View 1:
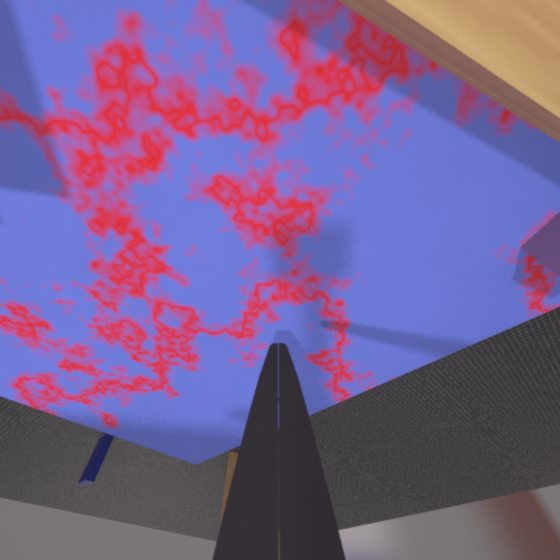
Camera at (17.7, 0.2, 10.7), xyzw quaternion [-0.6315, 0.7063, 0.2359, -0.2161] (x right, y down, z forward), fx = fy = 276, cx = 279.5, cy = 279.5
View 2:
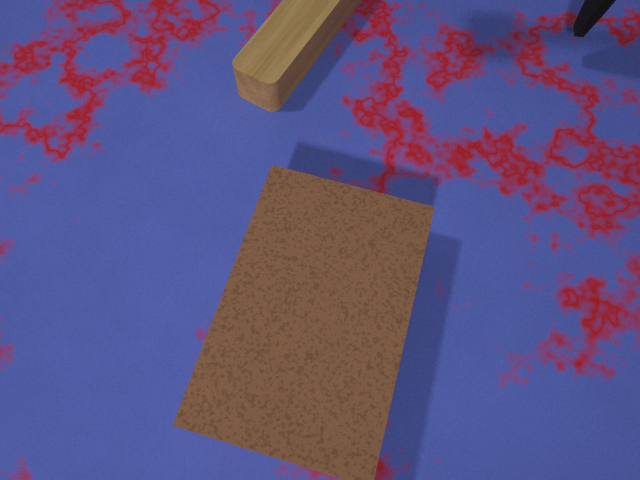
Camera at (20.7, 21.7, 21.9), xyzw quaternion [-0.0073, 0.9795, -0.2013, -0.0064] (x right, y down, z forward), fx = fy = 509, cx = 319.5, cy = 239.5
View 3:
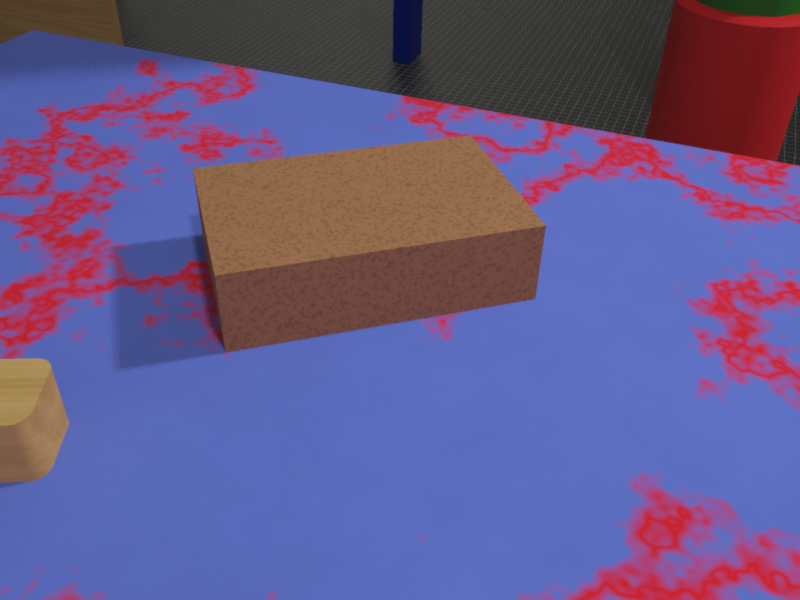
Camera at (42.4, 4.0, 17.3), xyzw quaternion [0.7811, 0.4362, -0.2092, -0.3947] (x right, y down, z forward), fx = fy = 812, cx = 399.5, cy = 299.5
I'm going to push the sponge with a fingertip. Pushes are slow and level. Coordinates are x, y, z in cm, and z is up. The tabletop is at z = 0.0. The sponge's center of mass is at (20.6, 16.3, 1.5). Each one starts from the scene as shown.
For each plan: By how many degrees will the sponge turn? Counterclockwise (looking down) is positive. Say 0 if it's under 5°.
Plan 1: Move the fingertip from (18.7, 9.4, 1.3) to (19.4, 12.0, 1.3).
0
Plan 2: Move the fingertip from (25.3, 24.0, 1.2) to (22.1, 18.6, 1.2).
0
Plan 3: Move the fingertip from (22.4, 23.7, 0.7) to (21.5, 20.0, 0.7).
0
